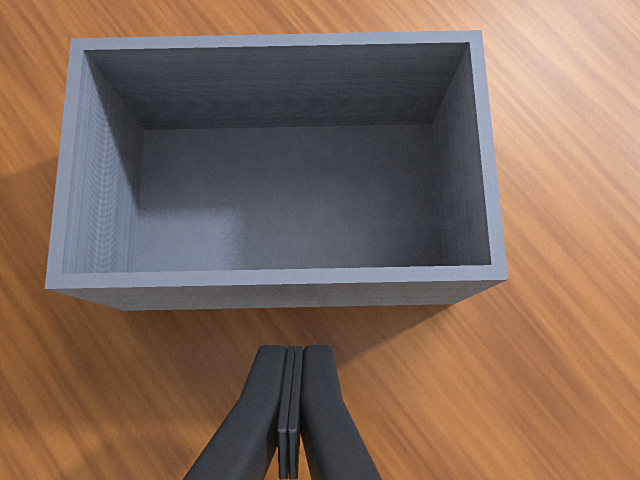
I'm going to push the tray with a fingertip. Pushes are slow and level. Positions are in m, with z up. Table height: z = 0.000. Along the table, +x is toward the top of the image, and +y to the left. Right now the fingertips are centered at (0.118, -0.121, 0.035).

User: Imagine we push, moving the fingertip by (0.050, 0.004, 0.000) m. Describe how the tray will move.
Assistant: It slides along with almost no turn.

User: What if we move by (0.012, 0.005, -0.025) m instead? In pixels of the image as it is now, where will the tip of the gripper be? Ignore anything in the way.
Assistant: (284, 328)
